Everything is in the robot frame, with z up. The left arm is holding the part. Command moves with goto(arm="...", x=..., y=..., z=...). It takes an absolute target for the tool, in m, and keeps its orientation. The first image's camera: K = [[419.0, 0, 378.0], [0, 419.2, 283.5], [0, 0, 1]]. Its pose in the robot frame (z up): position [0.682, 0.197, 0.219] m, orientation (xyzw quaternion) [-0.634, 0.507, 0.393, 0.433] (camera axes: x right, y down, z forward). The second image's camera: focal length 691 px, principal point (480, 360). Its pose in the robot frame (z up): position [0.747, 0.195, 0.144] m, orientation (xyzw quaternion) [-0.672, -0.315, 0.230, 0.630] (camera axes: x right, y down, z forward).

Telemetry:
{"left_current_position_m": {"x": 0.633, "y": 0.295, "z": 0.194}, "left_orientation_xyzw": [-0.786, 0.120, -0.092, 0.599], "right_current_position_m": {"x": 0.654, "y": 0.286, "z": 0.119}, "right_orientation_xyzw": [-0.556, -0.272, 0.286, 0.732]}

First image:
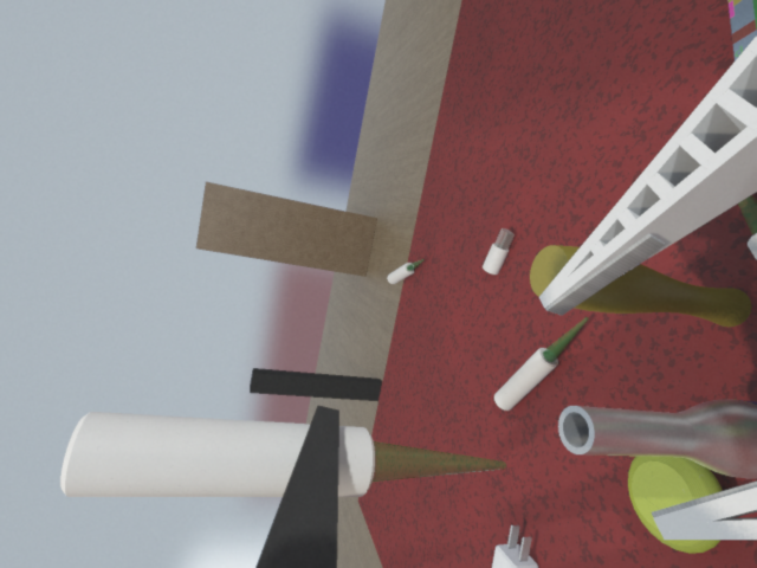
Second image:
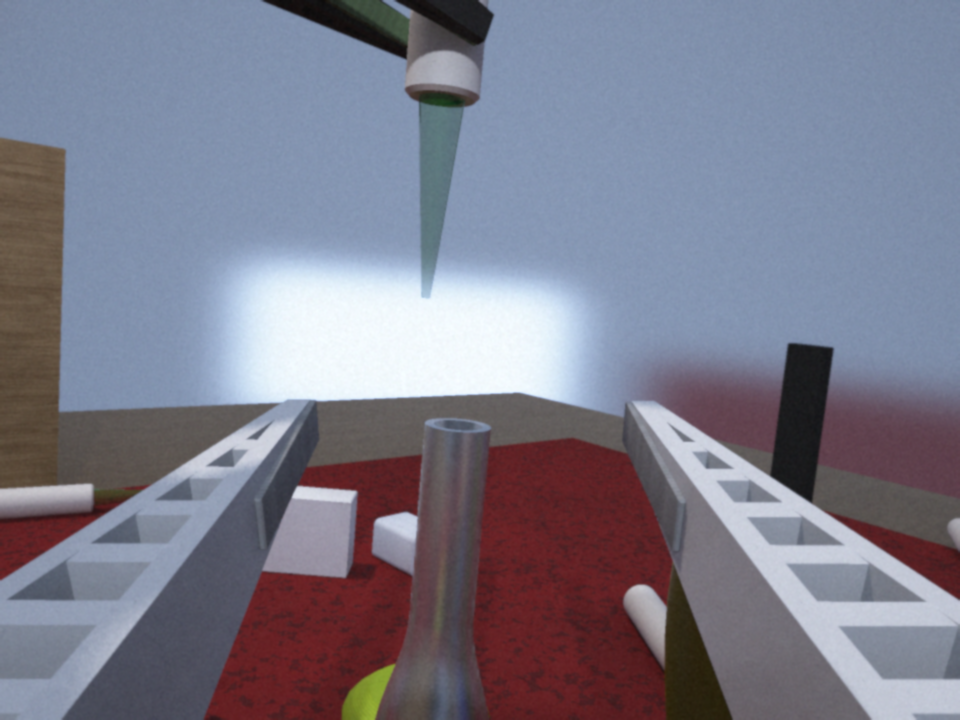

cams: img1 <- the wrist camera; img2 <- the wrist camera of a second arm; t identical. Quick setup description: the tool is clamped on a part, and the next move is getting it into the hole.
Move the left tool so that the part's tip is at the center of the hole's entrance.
goto(arm="left", x=0.643, y=0.299, z=0.168)

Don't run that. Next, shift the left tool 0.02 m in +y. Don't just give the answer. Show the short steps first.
Now at {"x": 0.633, "y": 0.295, "z": 0.194}
Move by {"x": 0.000, "y": 0.020, "z": 0.000}
x: 0.633 + 0.000 = 0.633
y: 0.295 + 0.020 = 0.315
z: 0.194 + 0.000 = 0.194
Final answer: goto(arm="left", x=0.633, y=0.315, z=0.194)
